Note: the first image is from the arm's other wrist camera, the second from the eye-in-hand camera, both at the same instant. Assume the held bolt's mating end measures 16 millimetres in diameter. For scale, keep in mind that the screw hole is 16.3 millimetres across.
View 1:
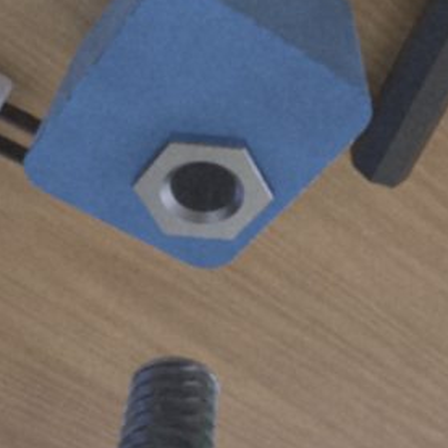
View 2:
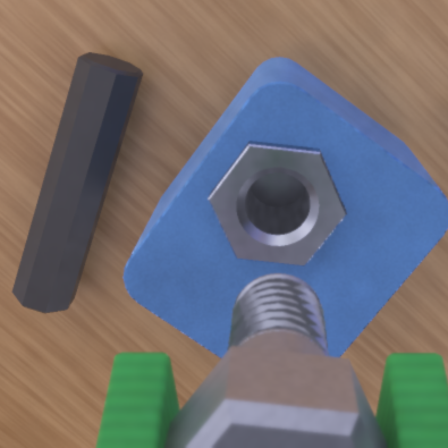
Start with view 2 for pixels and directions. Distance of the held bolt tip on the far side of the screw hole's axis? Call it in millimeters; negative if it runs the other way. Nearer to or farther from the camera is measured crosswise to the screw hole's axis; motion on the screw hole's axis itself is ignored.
2.0
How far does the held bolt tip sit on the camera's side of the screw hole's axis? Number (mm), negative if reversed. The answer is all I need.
-2.0
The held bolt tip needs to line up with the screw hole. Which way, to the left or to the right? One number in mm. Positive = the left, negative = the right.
0.1
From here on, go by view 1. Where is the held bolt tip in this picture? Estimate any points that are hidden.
(175, 382)
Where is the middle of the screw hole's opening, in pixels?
(202, 193)
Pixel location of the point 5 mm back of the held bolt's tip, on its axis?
(171, 410)
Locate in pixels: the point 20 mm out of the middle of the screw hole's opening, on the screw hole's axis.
(193, 260)
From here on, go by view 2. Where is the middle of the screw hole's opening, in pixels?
(277, 207)
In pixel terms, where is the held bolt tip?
(278, 313)
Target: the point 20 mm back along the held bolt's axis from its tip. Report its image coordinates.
(278, 382)
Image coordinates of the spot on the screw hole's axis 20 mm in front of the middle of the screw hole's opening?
(277, 239)
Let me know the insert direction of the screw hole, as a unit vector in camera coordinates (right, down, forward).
[0.01, -0.21, 0.98]
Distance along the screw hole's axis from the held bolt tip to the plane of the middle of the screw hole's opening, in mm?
48.2 mm
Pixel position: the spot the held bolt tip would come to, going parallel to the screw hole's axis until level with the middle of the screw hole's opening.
(277, 214)
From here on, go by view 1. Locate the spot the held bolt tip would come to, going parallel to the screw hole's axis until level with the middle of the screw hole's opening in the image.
(201, 187)
